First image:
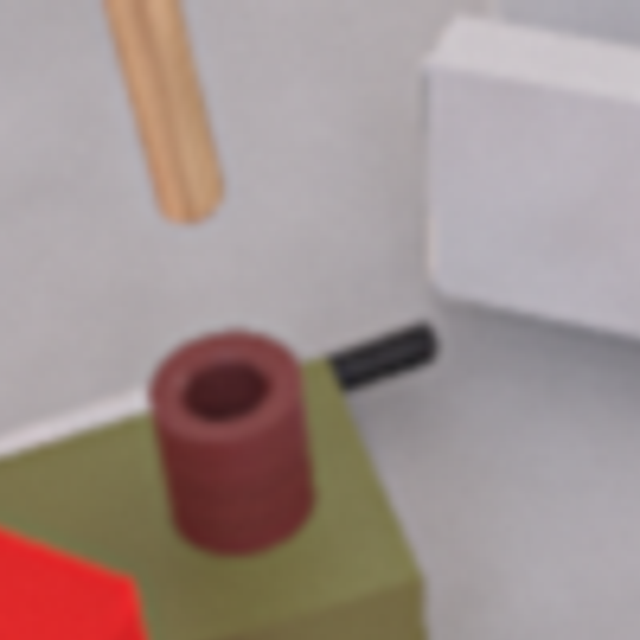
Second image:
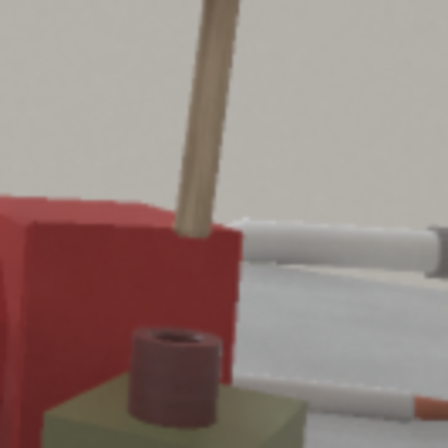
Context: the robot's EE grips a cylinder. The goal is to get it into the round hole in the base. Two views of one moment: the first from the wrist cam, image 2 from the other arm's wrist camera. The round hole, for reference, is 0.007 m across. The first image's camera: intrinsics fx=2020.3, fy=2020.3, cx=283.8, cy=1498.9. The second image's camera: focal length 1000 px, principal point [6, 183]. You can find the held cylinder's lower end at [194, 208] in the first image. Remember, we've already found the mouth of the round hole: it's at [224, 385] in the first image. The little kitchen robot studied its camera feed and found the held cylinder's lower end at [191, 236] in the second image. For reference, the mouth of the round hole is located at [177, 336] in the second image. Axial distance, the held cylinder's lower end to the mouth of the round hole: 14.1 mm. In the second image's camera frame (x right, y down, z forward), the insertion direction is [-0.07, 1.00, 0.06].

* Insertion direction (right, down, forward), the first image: [0.11, 0.39, 0.92]
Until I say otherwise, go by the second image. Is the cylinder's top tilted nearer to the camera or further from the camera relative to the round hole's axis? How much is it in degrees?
5 degrees further
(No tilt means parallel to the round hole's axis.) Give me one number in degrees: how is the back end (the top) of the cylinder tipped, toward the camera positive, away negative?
-5°
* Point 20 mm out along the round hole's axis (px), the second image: [188, 193]
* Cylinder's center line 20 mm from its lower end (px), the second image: [209, 92]
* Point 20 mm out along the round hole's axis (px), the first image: [185, 134]
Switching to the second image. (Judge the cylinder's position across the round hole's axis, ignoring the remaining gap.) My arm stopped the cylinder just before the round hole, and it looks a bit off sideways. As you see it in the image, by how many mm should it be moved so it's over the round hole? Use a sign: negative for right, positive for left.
+1 mm
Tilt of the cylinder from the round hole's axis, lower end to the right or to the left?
Left
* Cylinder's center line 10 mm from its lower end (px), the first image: [159, 70]
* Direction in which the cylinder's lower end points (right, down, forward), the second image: [-0.13, 0.99, -0.01]
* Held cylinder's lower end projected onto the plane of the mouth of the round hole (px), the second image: [183, 337]
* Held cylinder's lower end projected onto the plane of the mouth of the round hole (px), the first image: [221, 378]
